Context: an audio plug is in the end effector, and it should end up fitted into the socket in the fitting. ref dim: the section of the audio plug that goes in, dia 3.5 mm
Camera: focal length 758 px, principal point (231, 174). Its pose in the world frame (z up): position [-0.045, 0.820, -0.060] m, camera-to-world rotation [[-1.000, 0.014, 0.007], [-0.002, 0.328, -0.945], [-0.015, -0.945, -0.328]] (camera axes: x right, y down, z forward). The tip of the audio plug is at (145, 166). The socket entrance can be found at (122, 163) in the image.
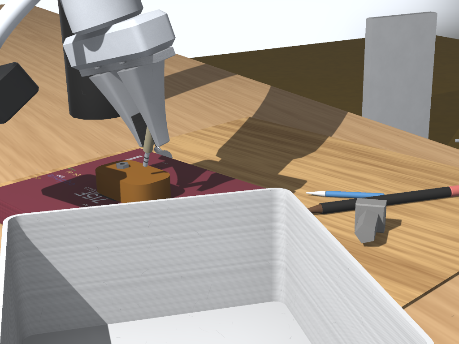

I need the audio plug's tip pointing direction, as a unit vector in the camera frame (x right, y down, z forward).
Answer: [-0.20, 0.81, 0.55]
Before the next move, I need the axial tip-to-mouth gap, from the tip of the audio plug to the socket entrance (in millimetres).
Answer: 5.3
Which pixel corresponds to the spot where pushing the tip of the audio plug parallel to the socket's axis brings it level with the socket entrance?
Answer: (145, 172)
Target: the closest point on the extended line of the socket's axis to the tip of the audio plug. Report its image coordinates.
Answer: (121, 157)
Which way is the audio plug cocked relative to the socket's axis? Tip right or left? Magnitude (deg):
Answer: 10 degrees left
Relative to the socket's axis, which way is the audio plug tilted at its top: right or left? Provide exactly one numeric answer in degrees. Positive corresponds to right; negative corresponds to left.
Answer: 10
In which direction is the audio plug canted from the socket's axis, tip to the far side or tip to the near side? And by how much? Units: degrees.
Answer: 17 degrees to the far side
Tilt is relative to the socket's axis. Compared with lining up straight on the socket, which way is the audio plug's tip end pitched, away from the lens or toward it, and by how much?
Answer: Away from the lens, 17°
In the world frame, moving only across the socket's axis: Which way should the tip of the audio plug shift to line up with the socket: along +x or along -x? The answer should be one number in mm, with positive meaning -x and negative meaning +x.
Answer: -20.1
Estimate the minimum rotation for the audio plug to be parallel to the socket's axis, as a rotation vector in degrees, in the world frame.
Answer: [15, 13, 0]
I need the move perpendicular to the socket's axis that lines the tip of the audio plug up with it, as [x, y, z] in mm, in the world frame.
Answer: [20.1, -21.9, 0.0]
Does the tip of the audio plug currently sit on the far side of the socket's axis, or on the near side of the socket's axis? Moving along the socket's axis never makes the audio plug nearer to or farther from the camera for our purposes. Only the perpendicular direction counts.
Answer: near side
